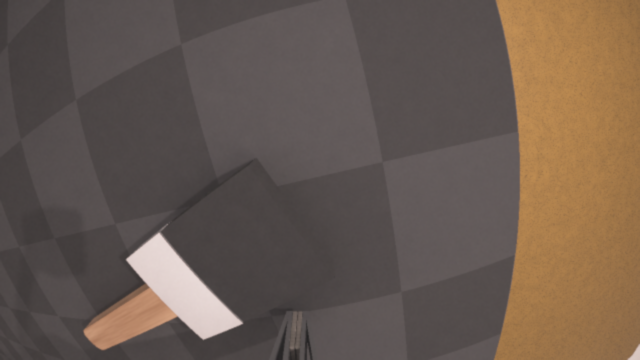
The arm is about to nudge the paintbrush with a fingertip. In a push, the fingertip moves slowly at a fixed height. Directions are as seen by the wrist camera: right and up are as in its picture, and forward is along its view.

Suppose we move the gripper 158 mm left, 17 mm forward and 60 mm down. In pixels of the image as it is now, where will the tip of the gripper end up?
(89, 348)

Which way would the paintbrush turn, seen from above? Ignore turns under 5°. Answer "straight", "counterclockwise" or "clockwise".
straight
